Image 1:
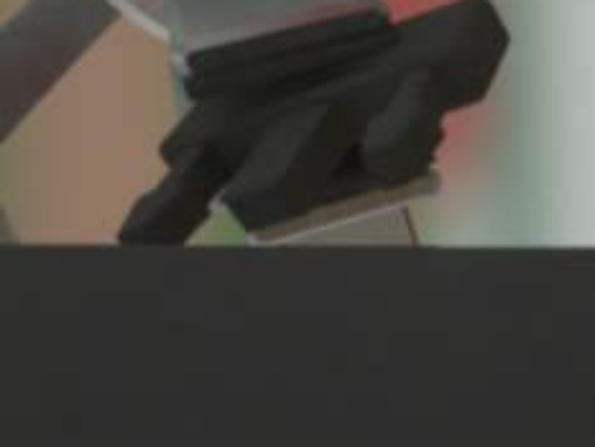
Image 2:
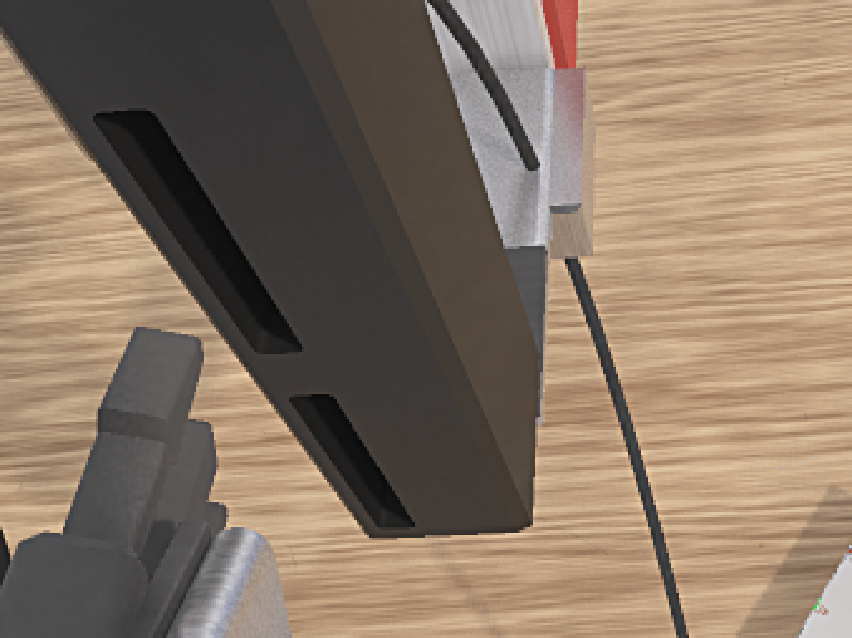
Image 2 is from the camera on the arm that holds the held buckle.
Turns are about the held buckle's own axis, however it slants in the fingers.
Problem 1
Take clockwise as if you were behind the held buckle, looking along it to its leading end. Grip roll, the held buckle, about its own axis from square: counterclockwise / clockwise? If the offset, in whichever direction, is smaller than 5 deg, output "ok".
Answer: clockwise
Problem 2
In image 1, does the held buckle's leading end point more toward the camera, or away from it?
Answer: toward
